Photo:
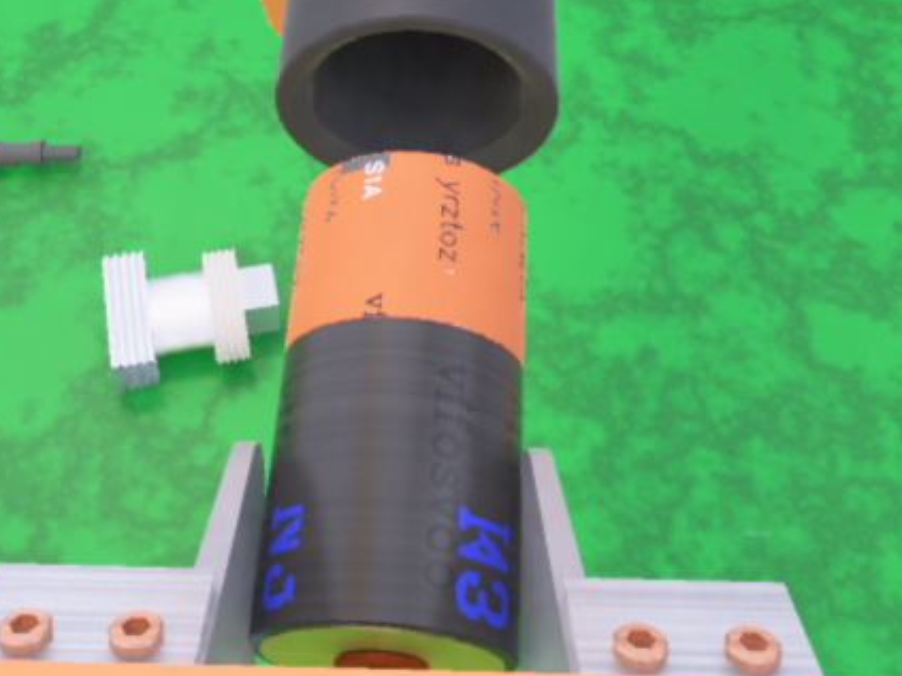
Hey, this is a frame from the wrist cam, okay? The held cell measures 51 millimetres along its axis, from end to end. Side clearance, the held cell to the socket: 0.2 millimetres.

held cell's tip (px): (415, 211)
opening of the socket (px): (416, 112)
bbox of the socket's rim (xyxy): [308, 41, 524, 173]
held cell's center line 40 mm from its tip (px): (389, 554)
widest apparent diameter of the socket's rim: 217 px
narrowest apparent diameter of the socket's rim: 130 px
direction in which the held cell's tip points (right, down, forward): [0.07, -0.82, 0.56]
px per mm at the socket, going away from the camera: 5.0
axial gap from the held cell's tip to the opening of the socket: 13 mm
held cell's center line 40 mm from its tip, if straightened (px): (400, 552)
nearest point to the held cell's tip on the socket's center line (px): (412, 200)
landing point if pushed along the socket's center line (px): (418, 123)
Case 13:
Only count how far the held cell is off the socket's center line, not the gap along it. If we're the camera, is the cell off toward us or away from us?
away from us
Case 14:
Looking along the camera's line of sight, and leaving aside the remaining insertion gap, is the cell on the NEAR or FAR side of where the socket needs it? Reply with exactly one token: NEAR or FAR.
FAR
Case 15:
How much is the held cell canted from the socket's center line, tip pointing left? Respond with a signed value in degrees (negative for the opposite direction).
-2
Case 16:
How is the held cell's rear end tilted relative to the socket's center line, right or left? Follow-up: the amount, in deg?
left, 2 deg
